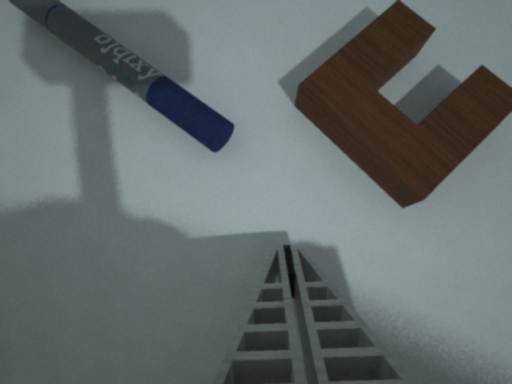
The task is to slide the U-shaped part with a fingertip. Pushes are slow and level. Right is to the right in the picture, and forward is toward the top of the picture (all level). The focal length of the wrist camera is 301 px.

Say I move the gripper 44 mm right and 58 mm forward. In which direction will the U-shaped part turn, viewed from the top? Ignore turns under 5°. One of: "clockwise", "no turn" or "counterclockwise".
no turn
